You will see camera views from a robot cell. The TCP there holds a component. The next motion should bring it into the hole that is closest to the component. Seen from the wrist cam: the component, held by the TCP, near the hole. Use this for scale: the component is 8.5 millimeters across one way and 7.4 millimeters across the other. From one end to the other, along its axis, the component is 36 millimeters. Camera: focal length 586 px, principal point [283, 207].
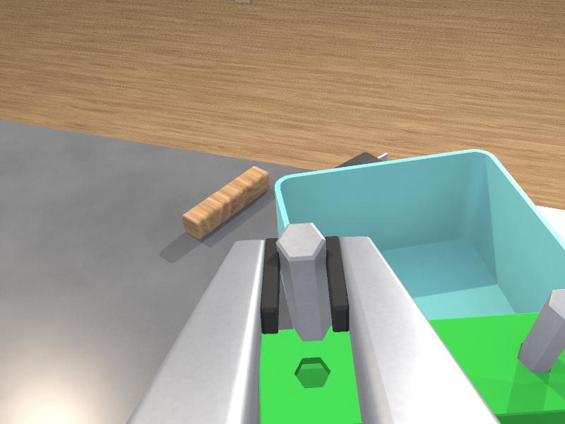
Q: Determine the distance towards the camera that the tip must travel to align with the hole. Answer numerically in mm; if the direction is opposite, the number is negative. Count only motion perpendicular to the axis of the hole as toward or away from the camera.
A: 0.2
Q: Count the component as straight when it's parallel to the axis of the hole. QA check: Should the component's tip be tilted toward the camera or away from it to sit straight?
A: The tip should be tilted 6° toward the camera.
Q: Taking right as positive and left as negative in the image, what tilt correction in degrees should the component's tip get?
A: -3°
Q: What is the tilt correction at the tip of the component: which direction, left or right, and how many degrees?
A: Left, 3°
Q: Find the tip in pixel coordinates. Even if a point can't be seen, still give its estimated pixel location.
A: [312, 325]
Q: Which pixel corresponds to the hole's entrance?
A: [312, 372]
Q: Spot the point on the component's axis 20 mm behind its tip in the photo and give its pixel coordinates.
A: [306, 283]
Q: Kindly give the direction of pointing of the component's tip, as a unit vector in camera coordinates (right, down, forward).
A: [0.09, 0.57, 0.82]
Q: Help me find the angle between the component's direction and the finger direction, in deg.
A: 61
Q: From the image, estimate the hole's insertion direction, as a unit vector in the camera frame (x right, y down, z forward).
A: [0.05, 0.65, 0.76]
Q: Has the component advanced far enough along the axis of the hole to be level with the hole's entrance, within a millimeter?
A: no
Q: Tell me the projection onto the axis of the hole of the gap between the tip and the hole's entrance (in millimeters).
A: 22.7
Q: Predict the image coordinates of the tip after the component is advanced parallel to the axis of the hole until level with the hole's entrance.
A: [312, 371]
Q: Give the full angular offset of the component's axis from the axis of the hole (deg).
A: 6
